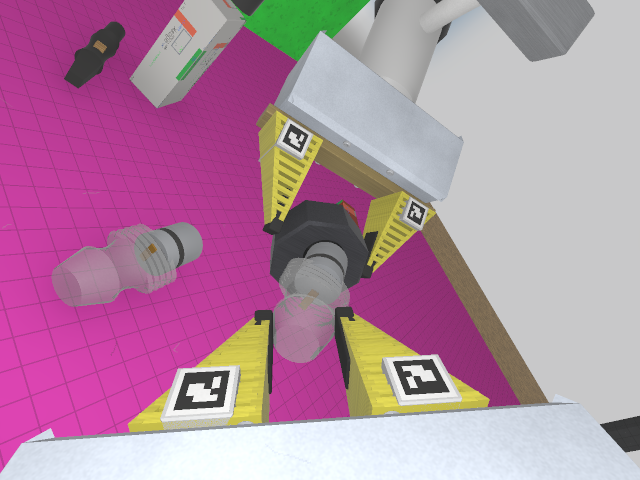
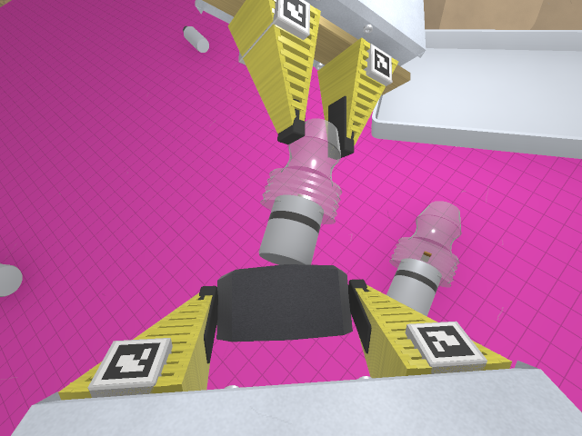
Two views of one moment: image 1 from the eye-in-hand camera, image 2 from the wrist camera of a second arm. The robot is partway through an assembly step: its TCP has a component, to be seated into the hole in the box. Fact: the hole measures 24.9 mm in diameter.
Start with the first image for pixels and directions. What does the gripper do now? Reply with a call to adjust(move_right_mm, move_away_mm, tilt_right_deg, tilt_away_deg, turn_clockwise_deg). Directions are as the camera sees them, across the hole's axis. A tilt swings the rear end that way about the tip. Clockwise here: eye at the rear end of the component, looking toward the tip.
adjust(-1.5, 1.1, 14, 11, 0)
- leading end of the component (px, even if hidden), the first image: (326, 260)
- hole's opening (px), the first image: (323, 257)
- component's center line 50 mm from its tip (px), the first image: (308, 311)
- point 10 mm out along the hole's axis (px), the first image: (325, 268)
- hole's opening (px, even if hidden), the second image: (285, 271)
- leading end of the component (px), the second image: (283, 261)
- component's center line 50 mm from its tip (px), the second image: (310, 166)
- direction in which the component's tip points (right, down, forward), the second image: [-0.26, 0.91, -0.33]
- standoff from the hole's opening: 4.4 mm
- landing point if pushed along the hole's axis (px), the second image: (284, 271)
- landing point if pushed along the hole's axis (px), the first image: (326, 255)

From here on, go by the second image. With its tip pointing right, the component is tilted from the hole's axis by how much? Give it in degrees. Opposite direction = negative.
-17.9

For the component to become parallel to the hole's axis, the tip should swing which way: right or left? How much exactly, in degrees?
right, 17.9°

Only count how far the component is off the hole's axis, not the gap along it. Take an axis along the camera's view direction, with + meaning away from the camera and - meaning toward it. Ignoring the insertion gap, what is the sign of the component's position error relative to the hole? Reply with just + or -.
-

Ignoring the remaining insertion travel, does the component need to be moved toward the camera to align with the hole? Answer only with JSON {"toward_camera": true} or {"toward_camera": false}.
{"toward_camera": false}
